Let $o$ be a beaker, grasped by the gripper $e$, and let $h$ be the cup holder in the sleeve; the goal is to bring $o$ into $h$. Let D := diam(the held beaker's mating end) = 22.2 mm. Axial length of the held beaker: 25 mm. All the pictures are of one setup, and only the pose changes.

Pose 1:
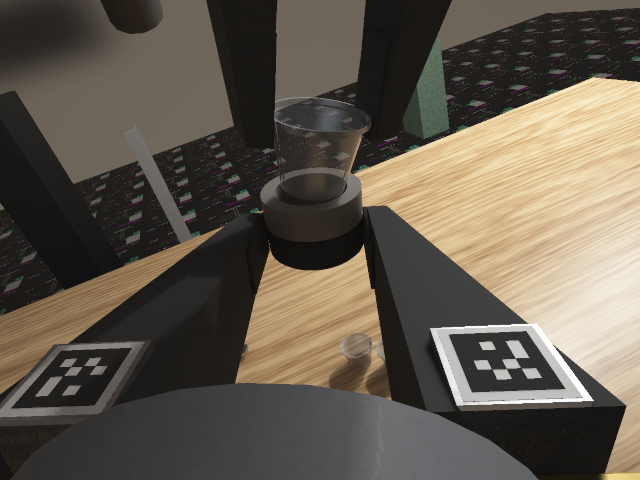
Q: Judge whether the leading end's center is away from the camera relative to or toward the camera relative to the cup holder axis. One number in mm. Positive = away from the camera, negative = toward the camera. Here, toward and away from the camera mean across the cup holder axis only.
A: -2.3
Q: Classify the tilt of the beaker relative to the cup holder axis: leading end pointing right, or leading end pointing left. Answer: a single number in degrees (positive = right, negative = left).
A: -10
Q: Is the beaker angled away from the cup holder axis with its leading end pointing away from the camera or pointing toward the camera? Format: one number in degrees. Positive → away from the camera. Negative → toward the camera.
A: 2
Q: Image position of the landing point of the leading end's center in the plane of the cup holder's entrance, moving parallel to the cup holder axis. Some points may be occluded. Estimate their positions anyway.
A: [313, 190]
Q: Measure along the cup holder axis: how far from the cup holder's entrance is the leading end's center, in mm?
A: 2.2 mm

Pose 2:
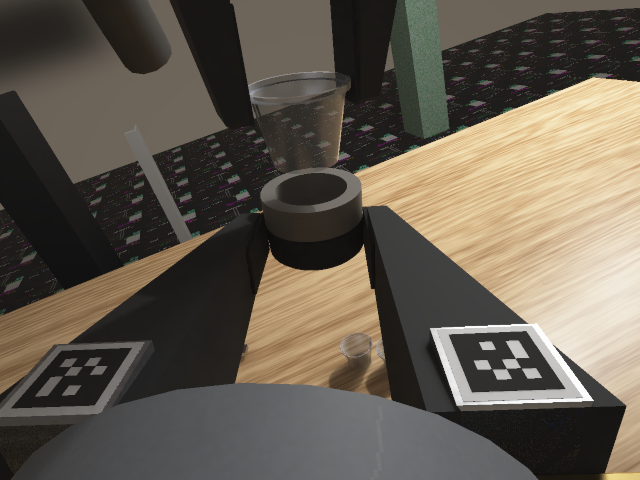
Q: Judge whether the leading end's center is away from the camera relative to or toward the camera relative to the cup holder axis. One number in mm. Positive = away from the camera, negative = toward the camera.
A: -0.2
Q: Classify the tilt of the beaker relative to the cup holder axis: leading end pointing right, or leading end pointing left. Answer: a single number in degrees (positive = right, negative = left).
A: 0
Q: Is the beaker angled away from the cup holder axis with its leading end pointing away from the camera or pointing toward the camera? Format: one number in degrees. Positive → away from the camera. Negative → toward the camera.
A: 0
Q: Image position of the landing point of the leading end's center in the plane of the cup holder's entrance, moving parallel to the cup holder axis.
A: [309, 188]
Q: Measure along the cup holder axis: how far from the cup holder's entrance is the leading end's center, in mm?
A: 10.6 mm

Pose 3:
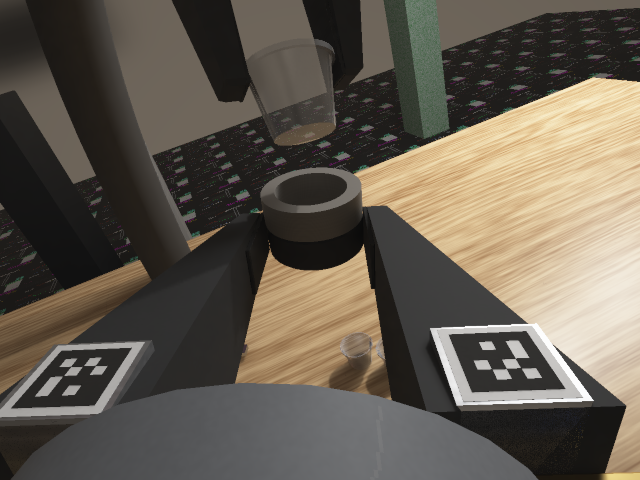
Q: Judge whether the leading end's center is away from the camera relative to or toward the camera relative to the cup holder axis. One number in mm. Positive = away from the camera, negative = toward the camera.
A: 7.4
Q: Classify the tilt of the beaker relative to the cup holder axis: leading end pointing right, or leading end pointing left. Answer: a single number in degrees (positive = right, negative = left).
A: 7
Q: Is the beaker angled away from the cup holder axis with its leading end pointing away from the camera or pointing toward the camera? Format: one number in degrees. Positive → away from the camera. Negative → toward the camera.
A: -34
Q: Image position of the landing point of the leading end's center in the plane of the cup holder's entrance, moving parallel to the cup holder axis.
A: [310, 179]
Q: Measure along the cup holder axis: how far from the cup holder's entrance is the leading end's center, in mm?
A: 17.1 mm

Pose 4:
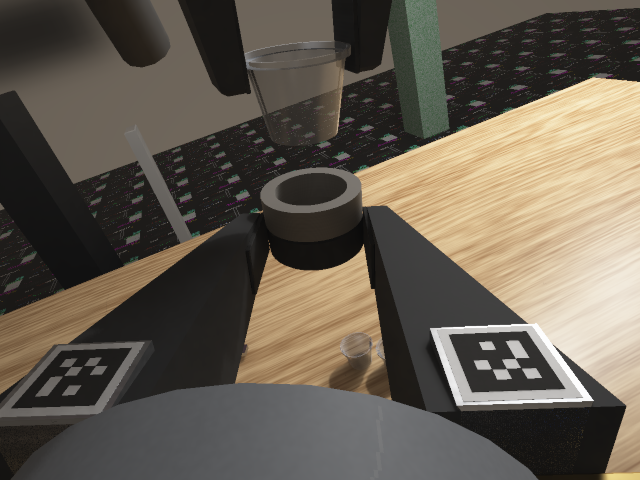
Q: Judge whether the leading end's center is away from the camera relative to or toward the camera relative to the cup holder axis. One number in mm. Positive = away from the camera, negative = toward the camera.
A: 0.0
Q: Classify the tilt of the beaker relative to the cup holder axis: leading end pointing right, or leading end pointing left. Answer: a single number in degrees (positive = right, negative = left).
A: 0
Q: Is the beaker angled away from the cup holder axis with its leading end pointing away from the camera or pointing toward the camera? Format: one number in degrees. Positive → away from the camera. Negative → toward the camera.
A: 0
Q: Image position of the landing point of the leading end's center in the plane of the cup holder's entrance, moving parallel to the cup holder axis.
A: [310, 188]
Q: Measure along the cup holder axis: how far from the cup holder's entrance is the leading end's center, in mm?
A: 19.9 mm

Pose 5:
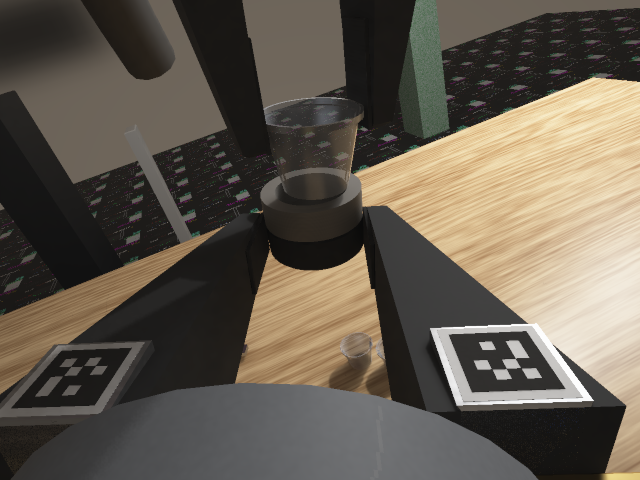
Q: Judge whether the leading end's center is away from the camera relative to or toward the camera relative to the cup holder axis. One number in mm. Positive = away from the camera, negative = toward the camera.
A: -4.5
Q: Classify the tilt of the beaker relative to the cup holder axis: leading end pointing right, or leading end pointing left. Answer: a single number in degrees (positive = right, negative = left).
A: -2
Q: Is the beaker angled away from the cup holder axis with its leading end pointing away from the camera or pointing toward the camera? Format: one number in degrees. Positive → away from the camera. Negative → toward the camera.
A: -1
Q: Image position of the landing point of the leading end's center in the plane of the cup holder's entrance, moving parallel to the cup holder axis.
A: [316, 193]
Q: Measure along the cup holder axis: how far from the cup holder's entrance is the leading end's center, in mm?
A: 3.0 mm

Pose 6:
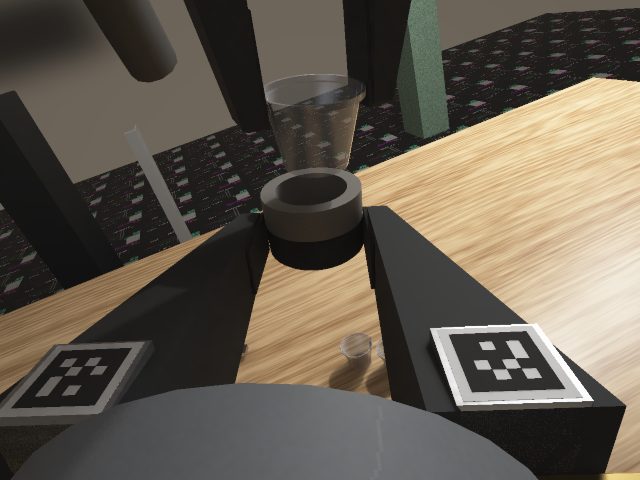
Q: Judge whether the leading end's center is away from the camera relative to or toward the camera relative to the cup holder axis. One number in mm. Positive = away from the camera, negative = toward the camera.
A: 1.1
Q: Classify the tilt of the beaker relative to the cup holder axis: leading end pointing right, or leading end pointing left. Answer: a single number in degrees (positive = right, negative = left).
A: -2
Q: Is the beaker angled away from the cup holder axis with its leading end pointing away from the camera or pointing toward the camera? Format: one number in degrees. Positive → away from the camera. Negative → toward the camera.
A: 4
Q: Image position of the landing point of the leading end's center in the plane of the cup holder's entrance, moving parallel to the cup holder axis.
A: [318, 185]
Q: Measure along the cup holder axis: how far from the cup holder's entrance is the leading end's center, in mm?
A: 8.8 mm

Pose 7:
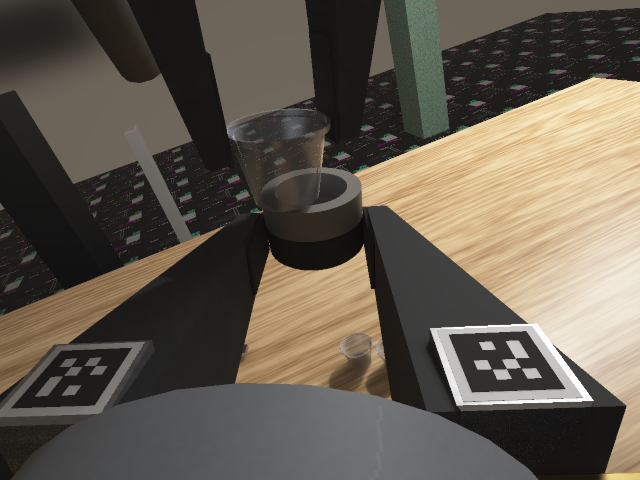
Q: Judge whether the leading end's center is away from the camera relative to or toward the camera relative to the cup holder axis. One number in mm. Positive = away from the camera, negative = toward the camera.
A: -4.6
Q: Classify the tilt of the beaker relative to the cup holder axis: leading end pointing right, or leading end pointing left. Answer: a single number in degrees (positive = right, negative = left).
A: -1
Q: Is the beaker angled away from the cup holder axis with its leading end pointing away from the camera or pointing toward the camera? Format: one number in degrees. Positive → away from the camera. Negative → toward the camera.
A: 0
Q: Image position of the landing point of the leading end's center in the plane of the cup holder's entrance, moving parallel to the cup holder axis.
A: [287, 197]
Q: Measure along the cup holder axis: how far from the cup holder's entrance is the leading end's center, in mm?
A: 0.3 mm

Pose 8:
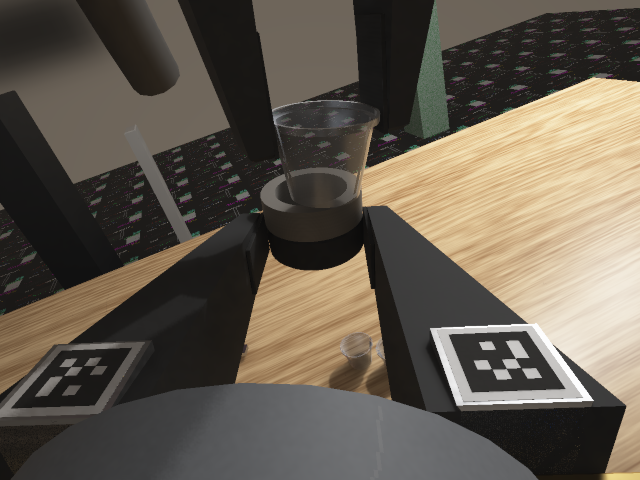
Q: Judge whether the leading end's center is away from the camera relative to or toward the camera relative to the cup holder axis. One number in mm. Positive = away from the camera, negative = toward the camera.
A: -14.0
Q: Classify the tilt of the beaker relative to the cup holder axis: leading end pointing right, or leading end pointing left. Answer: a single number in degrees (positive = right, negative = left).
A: -4
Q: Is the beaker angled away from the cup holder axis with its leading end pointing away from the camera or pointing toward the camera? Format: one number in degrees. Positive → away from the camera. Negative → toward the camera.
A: -2
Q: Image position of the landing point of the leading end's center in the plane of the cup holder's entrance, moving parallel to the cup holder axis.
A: [326, 204]
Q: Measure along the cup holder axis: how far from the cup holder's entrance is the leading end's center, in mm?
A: 4.4 mm
